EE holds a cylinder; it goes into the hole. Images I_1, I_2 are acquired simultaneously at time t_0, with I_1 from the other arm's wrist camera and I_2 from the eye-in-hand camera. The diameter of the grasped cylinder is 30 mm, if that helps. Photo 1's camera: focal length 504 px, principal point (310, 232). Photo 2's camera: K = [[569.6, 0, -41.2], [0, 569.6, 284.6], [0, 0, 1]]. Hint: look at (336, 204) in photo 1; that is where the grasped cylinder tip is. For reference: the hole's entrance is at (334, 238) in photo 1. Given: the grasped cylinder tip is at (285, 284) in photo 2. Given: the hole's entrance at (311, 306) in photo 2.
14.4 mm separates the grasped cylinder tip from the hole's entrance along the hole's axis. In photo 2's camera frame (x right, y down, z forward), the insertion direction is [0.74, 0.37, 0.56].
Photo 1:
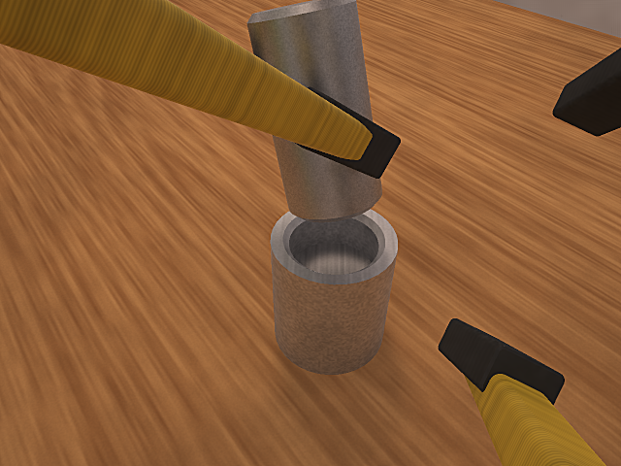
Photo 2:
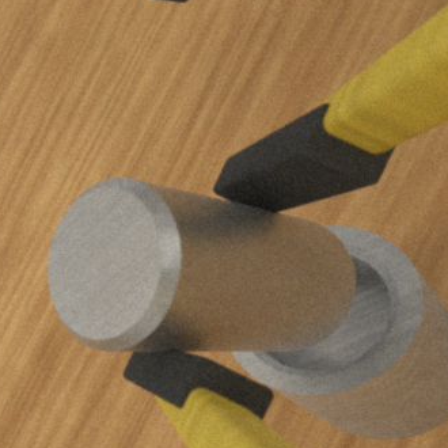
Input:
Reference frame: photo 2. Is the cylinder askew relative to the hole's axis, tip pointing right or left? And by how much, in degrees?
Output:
12 degrees right
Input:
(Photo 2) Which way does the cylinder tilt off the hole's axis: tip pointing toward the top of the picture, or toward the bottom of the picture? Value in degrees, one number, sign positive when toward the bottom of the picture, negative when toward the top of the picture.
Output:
-14
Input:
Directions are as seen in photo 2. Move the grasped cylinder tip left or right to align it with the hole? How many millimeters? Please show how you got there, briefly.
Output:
Tip at (285, 284), hole at (311, 306)
Gap along the axis ≈ 14.4 mm
Pushed straight in, it lands at (311, 306)
Its miss has a component of 0.0 px right
Scale that way ≈ 4.68 px/mm
Offset = 0.0 / 4.68 = 0.0 mm
Answer: 0.0 mm
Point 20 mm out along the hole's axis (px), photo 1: (336, 189)
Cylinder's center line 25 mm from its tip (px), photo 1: (322, 127)
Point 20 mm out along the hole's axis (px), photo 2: (275, 275)
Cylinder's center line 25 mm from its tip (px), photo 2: (218, 277)
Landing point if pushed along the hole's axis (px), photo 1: (334, 238)
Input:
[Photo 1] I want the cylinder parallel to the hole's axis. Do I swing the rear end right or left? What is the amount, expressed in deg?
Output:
13 degrees right
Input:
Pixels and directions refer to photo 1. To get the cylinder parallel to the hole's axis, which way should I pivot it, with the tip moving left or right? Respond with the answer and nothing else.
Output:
Left
